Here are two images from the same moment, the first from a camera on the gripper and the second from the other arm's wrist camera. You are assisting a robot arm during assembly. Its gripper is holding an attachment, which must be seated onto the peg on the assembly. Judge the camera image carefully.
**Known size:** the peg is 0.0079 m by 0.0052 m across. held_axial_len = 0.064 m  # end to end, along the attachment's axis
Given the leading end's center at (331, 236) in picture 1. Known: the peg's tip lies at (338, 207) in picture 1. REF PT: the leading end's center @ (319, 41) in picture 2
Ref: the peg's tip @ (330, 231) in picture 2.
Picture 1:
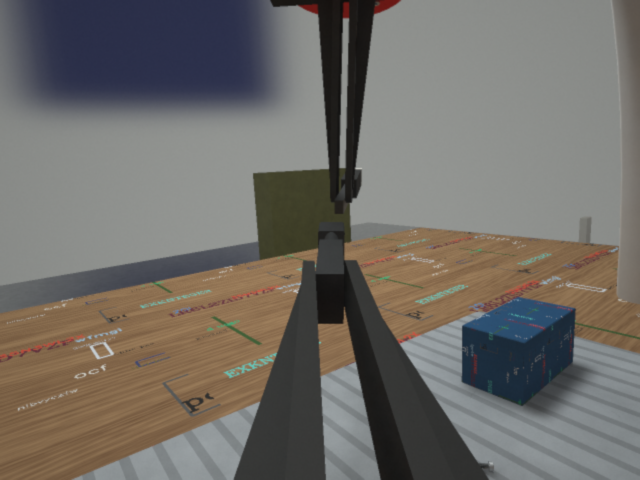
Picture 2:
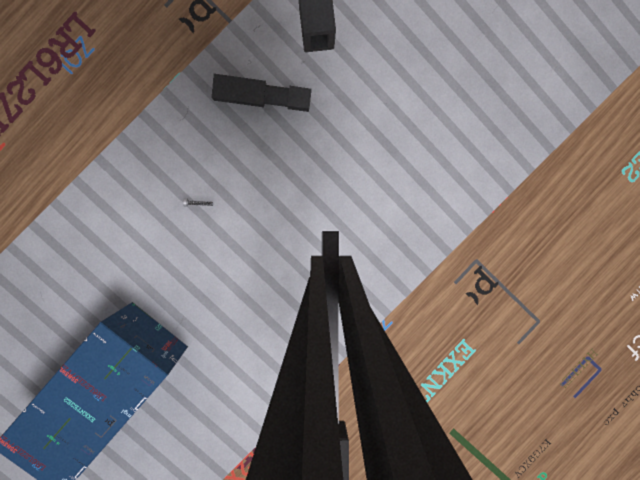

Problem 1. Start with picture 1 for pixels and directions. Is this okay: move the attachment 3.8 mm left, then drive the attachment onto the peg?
Not yet. Tilt the attachment's back end 7° left, pivoting on its leading end. Then make that move, and slide it straight on.
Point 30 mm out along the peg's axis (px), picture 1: (332, 219)
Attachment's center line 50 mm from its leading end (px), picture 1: (330, 280)
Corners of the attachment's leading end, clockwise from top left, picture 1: (319, 222), (344, 222), (343, 251), (319, 251)
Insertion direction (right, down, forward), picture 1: [0.15, -0.28, 0.95]
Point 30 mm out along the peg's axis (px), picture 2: (330, 139)
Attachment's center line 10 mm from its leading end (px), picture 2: (315, 11)
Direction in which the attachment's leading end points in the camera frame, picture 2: [0.11, 0.99, -0.02]
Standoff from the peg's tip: 61.9 mm
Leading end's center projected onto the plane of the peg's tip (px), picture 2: (318, 231)
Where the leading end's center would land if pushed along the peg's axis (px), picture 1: (345, 206)
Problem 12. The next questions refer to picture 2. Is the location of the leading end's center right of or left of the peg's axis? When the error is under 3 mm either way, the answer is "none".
Left
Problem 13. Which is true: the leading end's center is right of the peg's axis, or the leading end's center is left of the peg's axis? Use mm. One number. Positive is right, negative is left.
-3.7
